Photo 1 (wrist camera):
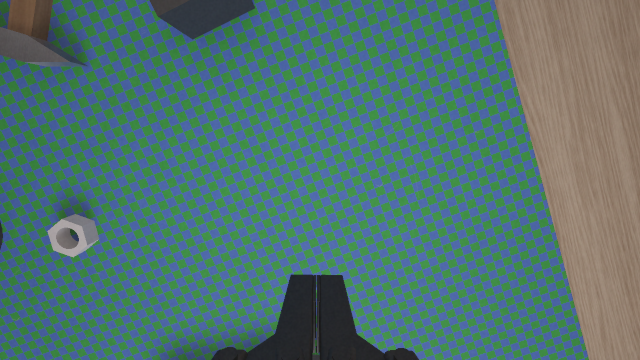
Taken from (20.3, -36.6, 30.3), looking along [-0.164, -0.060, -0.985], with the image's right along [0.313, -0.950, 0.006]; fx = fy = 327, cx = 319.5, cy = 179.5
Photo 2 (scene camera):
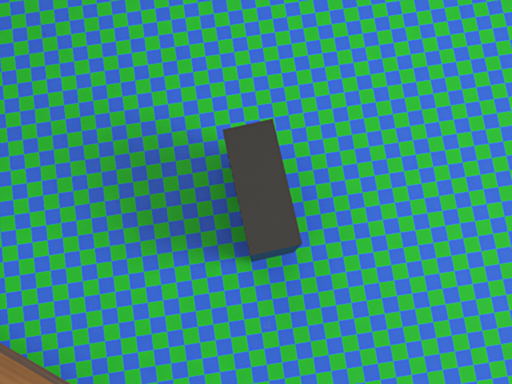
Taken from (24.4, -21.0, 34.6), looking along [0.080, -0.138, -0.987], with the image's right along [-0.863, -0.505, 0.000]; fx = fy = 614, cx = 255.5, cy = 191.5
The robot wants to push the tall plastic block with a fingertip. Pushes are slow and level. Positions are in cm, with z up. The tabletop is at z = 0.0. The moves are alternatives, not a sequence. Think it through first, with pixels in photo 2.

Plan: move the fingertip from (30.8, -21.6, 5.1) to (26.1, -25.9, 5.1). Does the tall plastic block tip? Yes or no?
Center of mass: (261, 196)
Path: (147, 214) to (275, 185)
The push is 5.1 cm up, and the edge of the base is 1.2 cm past the center of mass.
Tipping takes table friction over about 0.2, and most tables have more.
Answer: Yes

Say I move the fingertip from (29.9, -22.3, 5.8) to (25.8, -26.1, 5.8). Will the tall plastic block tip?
Center of mass: (261, 196)
Path: (168, 209) to (285, 183)
The push is 5.8 cm up, and the edge of the base is 1.2 cm past the center of mass.
Tipping takes table friction over about 0.2, and most tables have more.
Answer: Yes.

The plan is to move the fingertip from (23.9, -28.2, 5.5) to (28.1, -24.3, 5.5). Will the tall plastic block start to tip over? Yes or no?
Center of mass: (261, 196)
Path: (340, 167) to (223, 193)
The push is 5.5 cm up, and the edge of the base is 1.2 cm past the center of mass.
Tipping takes table friction over about 0.2, and most tables have more.
Answer: Yes

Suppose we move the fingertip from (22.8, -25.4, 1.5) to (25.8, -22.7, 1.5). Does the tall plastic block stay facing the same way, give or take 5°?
Center of mass: (261, 196)
Path: (322, 235) to (248, 251)
Looking along the push, its line passes 2.5 cm left of the center of mass.
Pushing on the left turns it clockwise.
Answer: No

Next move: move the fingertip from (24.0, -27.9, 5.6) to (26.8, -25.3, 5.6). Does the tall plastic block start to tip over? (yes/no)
Center of mass: (261, 196)
Path: (335, 172) to (257, 189)
The push is 5.6 cm up, and the edge of the base is 1.2 cm past the center of mass.
Tipping takes table friction over about 0.2, and most tables have more.
Answer: yes
